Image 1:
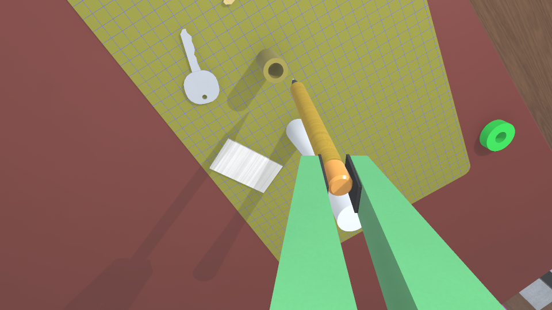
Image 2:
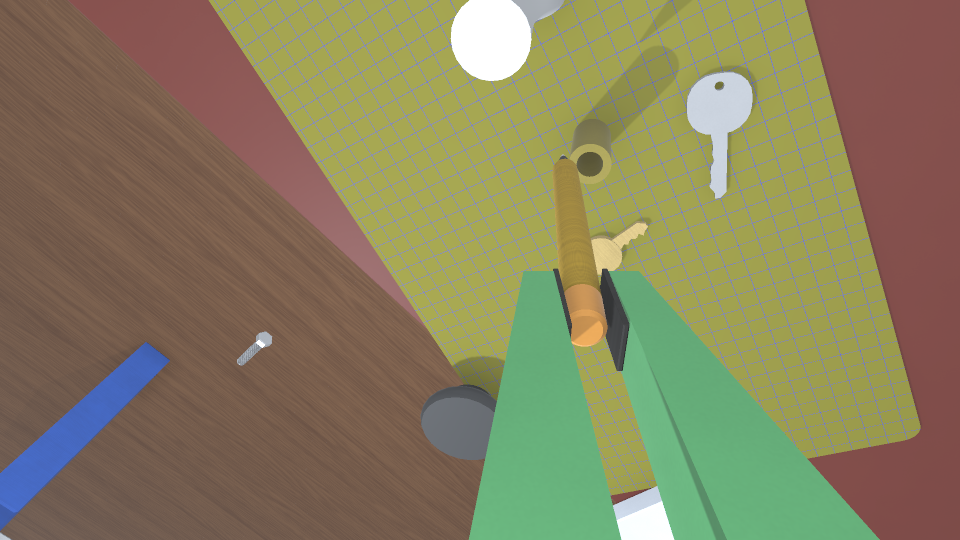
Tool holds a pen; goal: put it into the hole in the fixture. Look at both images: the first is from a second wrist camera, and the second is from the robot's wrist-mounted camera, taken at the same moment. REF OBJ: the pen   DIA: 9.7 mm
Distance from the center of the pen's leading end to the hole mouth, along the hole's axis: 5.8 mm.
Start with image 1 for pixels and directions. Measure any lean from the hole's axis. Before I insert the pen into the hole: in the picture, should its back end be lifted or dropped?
Lifted
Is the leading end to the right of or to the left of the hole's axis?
Right
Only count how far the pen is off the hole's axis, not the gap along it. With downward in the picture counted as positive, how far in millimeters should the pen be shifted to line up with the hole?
-5 mm
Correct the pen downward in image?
No
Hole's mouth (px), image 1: (275, 70)
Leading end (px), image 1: (293, 79)
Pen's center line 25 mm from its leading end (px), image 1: (298, 91)
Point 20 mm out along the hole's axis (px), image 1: (281, 77)
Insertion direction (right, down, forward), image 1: [-0.19, -0.45, 0.87]
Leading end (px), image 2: (562, 155)
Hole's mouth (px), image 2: (589, 164)
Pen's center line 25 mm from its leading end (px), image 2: (565, 174)
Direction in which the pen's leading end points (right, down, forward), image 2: [0.09, -0.46, 0.88]
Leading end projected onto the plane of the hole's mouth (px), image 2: (563, 150)
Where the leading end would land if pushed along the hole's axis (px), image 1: (291, 77)
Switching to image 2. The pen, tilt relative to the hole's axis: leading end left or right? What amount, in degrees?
5.4° left
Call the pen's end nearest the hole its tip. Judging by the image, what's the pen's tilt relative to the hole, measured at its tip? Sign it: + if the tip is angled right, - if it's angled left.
-5.4°
